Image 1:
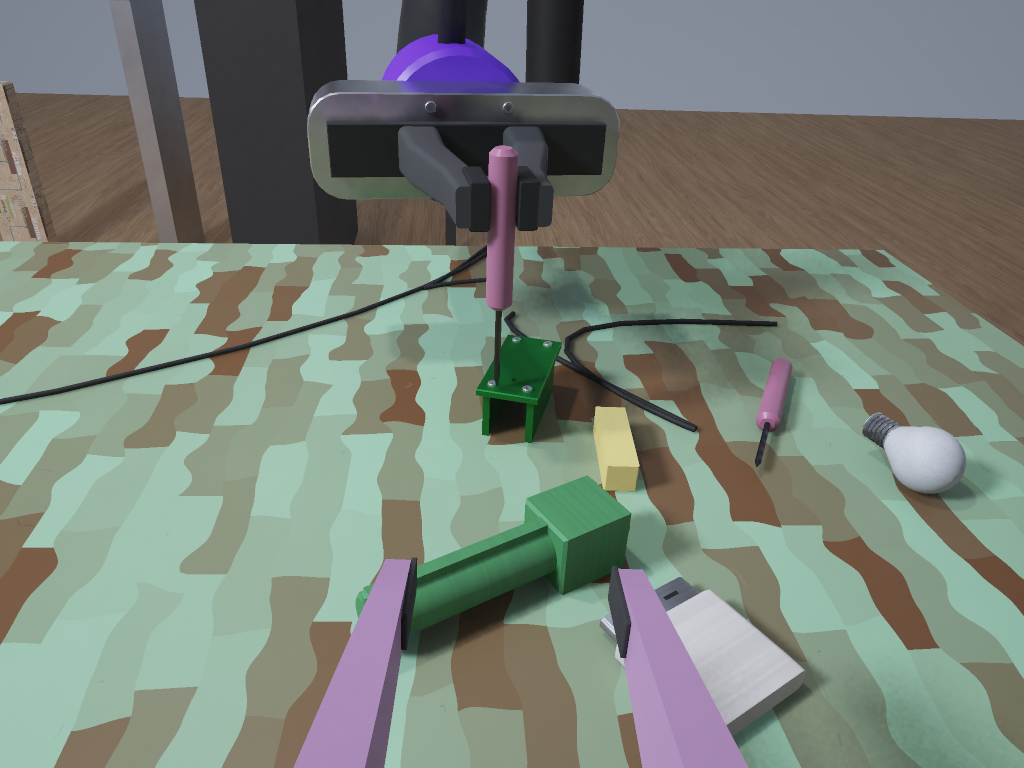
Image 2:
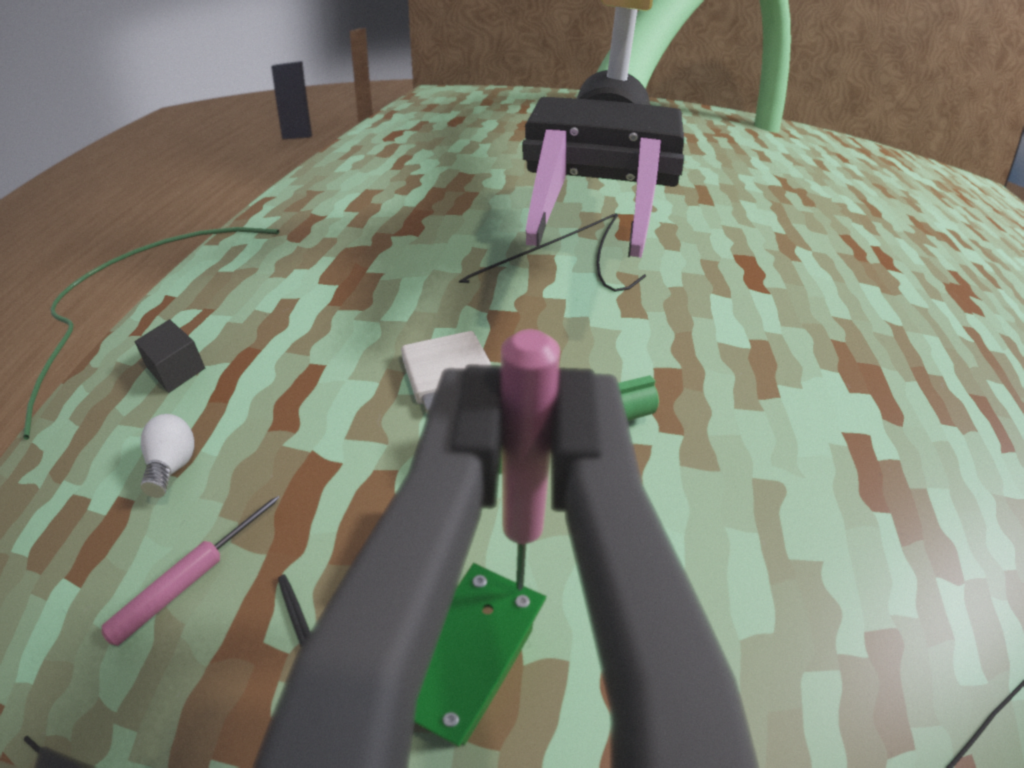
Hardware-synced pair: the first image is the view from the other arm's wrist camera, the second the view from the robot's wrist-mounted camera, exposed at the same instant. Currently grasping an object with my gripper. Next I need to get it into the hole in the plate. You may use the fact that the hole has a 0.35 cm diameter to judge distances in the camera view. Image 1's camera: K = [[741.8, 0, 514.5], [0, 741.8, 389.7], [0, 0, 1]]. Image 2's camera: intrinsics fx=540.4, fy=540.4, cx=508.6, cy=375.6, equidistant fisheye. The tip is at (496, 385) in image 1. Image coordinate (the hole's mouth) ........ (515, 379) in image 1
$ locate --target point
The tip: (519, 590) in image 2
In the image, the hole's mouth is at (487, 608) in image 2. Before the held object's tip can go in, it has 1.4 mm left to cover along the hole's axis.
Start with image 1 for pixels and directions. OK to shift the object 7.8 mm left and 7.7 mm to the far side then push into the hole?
No. That move goes the wrong way. Move the object 7.8 mm right and 7.7 mm to the far side. Then guide it straight in.
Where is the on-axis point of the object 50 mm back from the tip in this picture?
(500, 268)
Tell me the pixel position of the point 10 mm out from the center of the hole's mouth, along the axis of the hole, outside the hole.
(516, 358)
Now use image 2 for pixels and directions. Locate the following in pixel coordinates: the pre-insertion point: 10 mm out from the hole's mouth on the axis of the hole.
(486, 594)
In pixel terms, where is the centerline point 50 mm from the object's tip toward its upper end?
(524, 494)
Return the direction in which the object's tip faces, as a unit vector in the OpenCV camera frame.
[-0.01, 0.75, 0.66]
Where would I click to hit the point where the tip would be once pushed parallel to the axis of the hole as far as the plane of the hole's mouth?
(519, 592)
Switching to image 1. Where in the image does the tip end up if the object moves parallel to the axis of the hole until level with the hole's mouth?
(496, 388)
